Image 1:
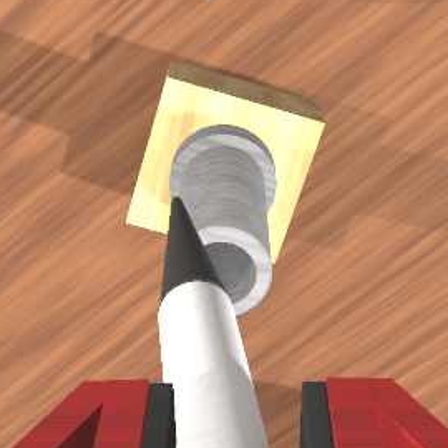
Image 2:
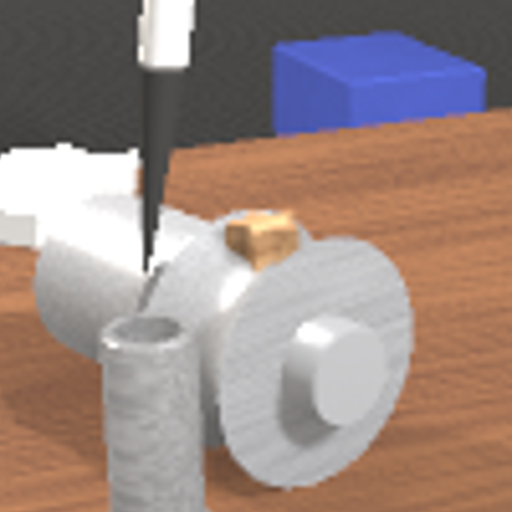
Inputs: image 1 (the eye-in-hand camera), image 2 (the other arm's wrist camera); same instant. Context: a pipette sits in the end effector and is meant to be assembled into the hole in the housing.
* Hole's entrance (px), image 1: [220, 274]
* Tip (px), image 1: [176, 201]
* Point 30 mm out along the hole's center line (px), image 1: [217, 407]
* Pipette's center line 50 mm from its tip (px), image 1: [214, 425]
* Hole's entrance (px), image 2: [148, 329]
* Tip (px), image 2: [145, 271]
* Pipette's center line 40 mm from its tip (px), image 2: [167, 5]
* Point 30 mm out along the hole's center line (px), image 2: [137, 124]
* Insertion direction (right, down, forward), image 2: [0.05, 0.93, 0.36]
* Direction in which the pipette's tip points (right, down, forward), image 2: [-0.08, 0.94, 0.34]
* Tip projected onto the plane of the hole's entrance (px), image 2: [146, 296]
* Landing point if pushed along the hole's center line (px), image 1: [178, 189]

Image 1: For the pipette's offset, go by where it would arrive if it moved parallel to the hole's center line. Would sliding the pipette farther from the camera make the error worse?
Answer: No

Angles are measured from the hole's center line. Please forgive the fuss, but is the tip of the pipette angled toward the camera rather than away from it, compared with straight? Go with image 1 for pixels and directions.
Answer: No

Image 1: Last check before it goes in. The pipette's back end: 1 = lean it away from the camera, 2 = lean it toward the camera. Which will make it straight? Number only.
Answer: 1
